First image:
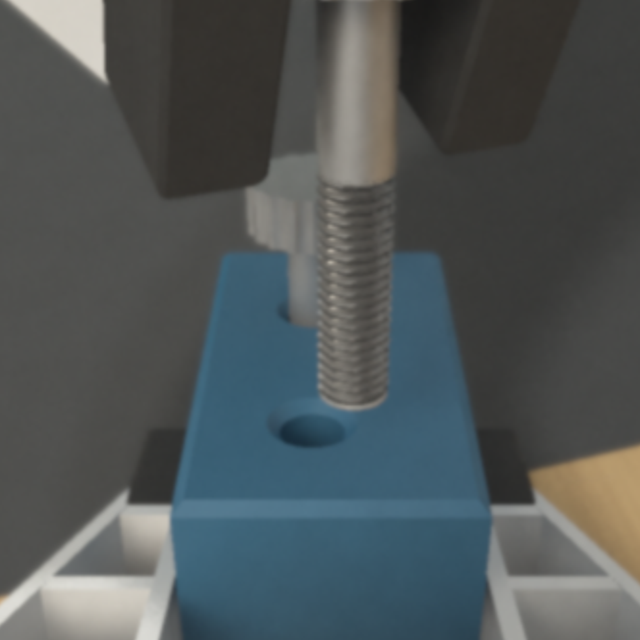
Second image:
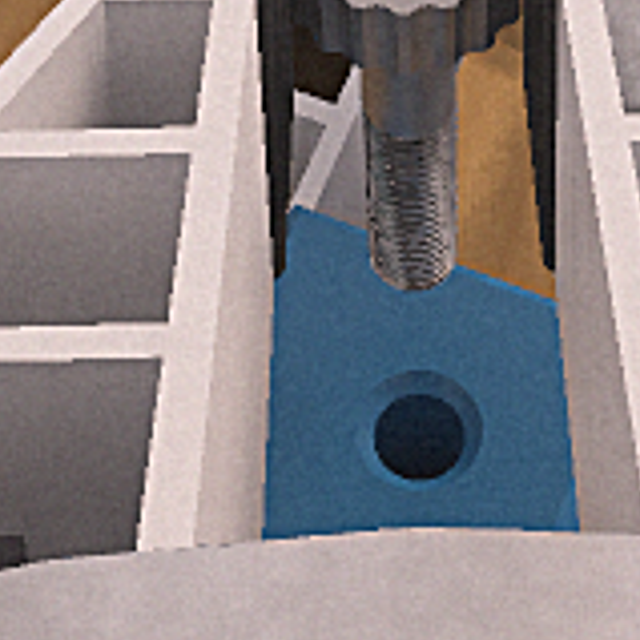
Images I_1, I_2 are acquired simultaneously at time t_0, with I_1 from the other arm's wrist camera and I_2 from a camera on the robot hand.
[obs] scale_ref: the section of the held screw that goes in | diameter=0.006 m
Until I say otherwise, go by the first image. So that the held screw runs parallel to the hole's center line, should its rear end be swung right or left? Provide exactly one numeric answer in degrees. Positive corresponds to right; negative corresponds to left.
0
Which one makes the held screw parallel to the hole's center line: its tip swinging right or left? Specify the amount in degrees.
0°
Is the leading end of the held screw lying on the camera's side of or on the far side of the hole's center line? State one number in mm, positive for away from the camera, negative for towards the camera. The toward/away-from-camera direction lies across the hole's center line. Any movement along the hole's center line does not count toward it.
-8.0
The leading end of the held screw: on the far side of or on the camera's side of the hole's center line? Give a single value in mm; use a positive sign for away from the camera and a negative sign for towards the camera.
-8.0
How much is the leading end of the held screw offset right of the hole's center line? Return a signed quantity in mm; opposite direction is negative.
3.6
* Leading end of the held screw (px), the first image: (353, 393)
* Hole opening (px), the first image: (312, 421)
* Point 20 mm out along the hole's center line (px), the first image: (309, 224)
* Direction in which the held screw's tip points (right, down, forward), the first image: [0.00, 0.84, 0.55]
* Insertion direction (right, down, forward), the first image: [0.00, 0.84, 0.55]
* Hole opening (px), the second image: (419, 429)
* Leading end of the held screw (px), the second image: (413, 254)
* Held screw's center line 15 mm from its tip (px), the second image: (410, 136)
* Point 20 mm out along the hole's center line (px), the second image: (415, 288)
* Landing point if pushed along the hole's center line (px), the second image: (415, 311)
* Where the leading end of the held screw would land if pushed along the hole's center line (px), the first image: (352, 471)
